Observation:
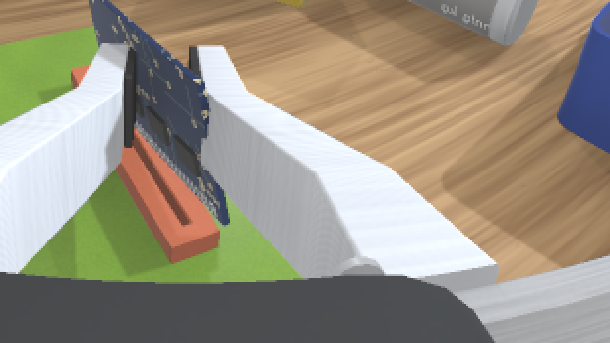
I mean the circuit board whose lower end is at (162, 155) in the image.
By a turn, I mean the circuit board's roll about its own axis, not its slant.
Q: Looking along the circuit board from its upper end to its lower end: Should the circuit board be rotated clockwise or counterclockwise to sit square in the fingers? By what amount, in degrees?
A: 26 deg clockwise
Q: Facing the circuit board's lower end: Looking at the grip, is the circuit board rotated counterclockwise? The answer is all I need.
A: No
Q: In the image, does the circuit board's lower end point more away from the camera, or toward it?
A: Away
